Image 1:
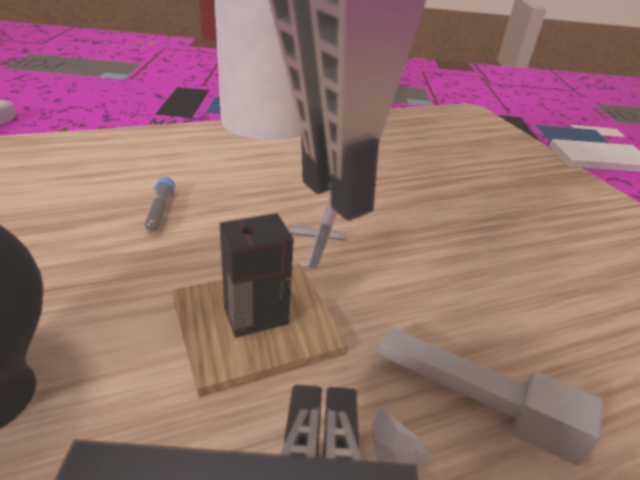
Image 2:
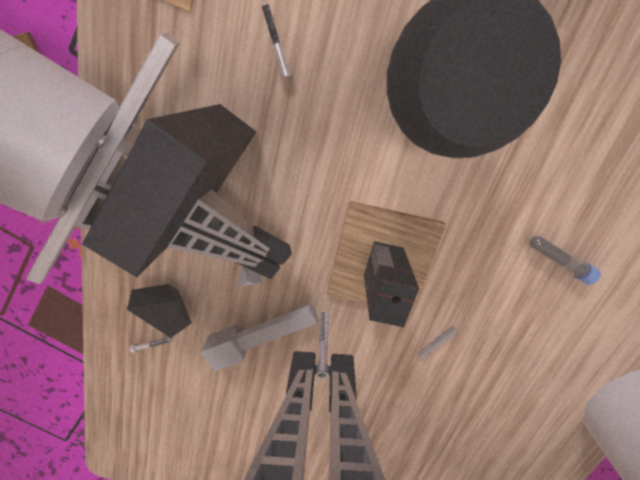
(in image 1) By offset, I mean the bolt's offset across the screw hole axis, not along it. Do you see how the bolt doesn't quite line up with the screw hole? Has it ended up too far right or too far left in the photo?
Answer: It's ended up too far right.

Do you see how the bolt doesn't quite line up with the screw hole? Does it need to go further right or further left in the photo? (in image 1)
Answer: It needs to go further left.

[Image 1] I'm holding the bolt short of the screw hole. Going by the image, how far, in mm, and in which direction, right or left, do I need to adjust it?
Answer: 22.0 mm, left

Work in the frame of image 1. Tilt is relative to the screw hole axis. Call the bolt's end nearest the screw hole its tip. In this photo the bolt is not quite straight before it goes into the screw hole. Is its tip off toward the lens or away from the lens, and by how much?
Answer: Toward the lens, 9°

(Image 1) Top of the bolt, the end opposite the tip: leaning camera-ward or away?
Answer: Away

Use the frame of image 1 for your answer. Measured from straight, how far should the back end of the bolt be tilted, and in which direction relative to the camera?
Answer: 9°, toward the camera

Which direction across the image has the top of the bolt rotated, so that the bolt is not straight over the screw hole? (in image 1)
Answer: Right

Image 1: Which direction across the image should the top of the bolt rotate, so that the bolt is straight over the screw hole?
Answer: Left

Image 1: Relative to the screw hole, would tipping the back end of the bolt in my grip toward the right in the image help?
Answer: No

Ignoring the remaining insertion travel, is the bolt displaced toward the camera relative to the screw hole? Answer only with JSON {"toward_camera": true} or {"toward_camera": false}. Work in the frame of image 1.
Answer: {"toward_camera": true}

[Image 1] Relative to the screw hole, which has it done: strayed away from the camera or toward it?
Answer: toward
